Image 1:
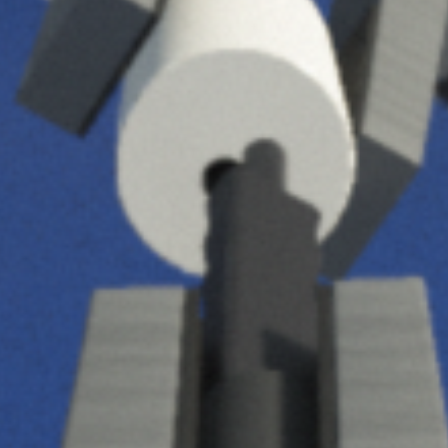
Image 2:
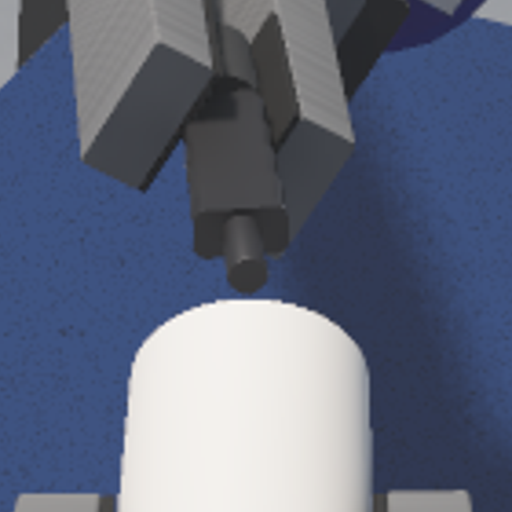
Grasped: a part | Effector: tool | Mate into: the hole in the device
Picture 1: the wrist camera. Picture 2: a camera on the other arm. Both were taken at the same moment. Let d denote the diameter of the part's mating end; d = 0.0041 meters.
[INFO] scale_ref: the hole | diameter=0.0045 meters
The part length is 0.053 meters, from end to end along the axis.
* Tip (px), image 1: (264, 156)
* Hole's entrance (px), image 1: (224, 180)
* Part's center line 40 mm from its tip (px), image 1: (258, 437)
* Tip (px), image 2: (247, 276)
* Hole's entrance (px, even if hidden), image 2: (250, 396)
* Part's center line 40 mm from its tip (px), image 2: (221, 104)
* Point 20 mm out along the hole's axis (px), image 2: (255, 252)
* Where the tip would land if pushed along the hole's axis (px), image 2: (245, 351)
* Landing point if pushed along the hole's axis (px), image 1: (261, 127)

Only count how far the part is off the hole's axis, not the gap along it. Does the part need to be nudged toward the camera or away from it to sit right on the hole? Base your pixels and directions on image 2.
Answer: Away from it

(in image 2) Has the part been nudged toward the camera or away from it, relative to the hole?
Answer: Toward it

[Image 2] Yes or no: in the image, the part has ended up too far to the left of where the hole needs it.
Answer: Yes

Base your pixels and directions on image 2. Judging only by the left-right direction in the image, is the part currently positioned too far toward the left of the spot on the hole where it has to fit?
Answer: Yes

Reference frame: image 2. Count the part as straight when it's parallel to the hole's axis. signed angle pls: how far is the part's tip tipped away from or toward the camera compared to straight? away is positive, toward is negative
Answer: -15°

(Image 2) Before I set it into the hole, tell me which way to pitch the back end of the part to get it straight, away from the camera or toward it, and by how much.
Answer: Toward the camera by 15°
